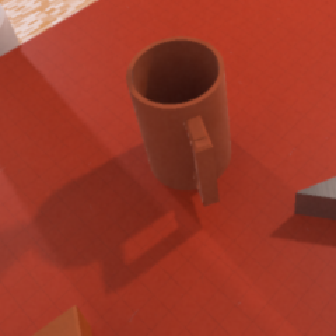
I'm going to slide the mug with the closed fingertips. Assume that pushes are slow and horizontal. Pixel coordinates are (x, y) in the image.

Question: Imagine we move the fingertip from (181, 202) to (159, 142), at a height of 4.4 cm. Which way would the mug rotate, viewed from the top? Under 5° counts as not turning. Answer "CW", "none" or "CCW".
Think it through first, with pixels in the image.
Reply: In the image, it goes mostly up.
The center of mass is at (187, 126).
The push's line passes left of the center of mass.
Pushing up, left of the center of mass, turns it clockwise.
Answer: CW
